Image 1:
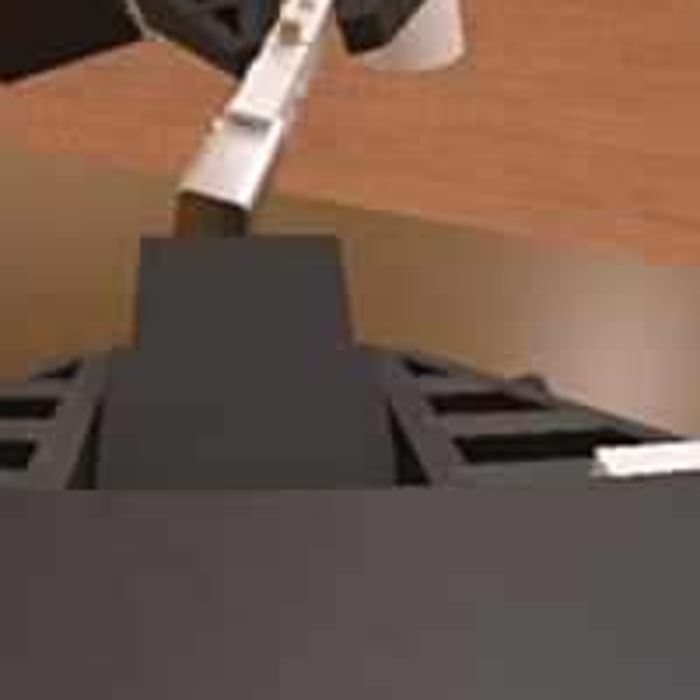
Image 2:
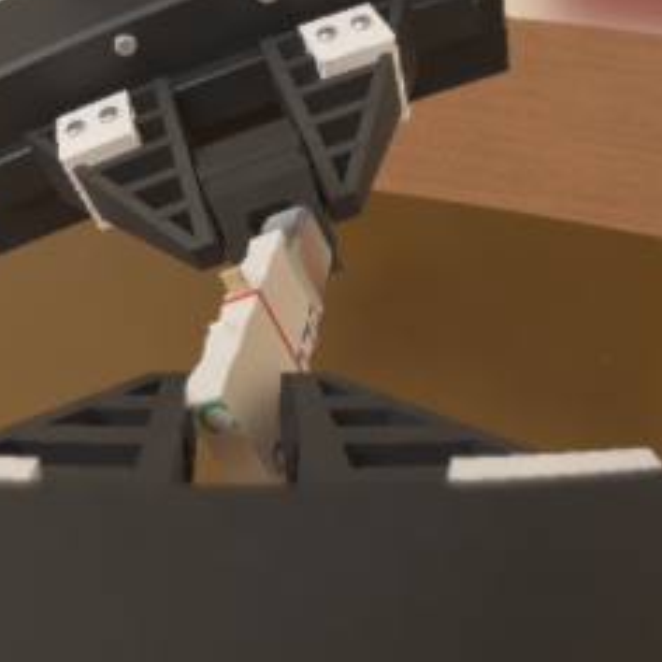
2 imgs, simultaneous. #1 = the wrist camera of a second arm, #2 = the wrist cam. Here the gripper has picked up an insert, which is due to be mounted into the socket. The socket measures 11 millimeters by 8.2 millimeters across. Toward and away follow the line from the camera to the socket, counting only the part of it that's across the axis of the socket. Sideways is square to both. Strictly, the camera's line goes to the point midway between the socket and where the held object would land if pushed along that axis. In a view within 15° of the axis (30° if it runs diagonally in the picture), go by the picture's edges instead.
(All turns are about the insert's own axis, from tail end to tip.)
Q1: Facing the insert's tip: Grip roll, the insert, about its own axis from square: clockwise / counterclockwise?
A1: Clockwise

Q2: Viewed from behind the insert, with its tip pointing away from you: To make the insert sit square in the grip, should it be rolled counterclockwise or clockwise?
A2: Clockwise
